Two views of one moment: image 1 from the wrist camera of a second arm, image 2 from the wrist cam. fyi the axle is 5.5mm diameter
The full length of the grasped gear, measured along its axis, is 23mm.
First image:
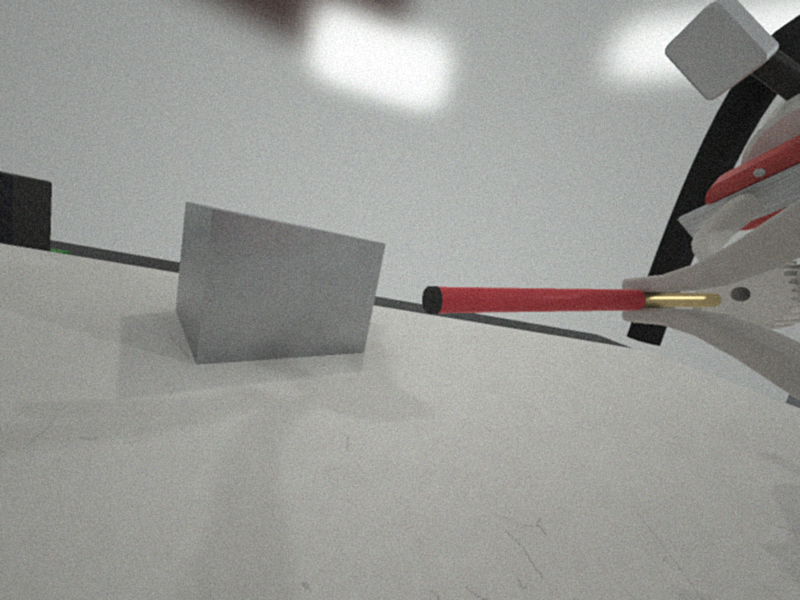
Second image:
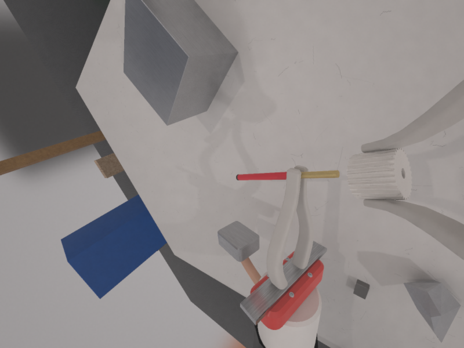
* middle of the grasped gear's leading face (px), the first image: [740, 294]
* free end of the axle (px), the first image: [712, 299]
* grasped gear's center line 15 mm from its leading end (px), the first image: [760, 293]
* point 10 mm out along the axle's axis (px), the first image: [729, 299]
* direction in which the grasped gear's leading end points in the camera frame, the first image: [-0.93, 0.02, -0.36]
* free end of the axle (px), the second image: [337, 174]
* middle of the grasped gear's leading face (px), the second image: [357, 176]
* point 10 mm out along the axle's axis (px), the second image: [353, 173]
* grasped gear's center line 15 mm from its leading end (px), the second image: [386, 174]
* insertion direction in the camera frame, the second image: [-0.58, 0.04, 0.81]
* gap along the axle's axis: 13 mm
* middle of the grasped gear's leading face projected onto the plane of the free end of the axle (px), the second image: [336, 177]
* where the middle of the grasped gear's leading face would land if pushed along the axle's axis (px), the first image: [718, 294]
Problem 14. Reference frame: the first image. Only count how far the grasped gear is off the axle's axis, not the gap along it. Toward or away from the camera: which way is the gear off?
Toward the camera
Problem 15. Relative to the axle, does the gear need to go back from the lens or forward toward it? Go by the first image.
Back from the lens, 2 mm.
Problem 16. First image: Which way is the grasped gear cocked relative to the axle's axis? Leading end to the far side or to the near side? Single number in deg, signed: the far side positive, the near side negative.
-4
